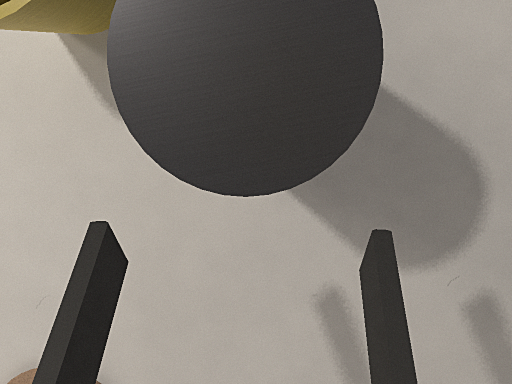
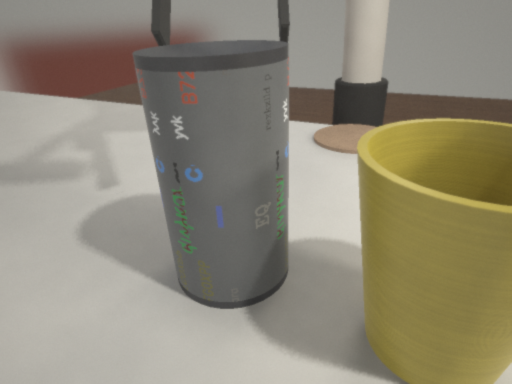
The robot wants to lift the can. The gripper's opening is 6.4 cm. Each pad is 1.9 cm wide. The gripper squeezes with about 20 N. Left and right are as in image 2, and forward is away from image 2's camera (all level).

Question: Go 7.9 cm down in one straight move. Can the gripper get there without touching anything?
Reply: Yes.
